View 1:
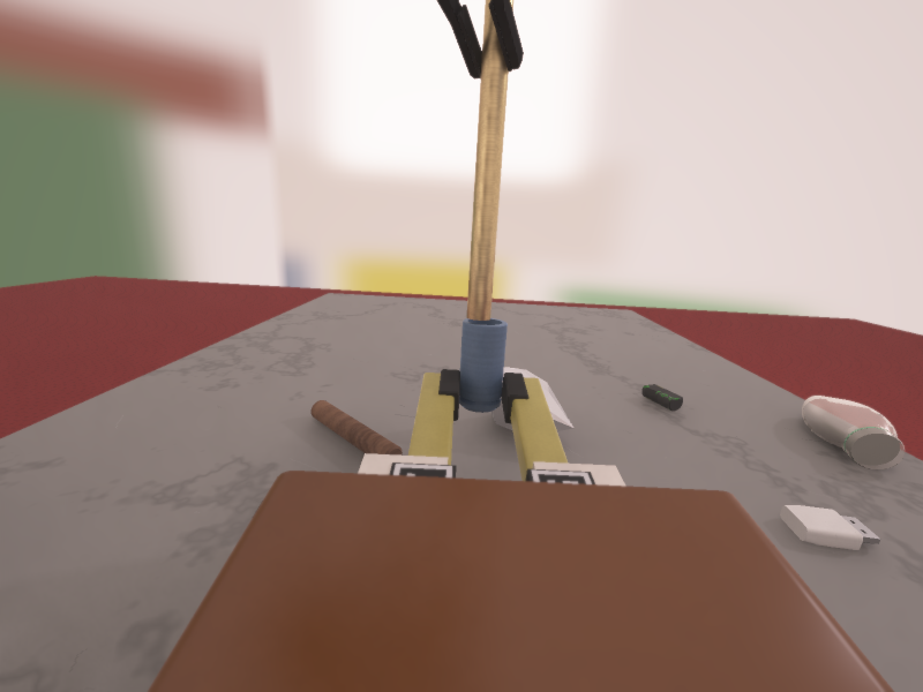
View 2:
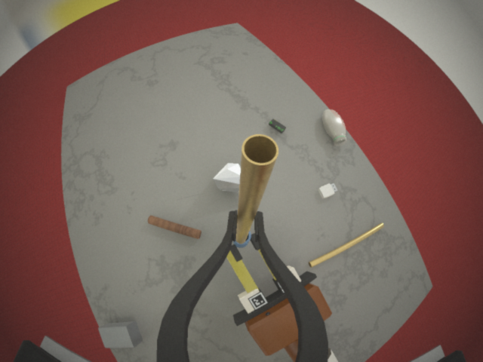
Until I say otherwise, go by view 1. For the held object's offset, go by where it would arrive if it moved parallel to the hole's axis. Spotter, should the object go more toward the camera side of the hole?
No

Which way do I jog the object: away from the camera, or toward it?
away

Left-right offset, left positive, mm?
2.7 mm

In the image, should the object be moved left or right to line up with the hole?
Right
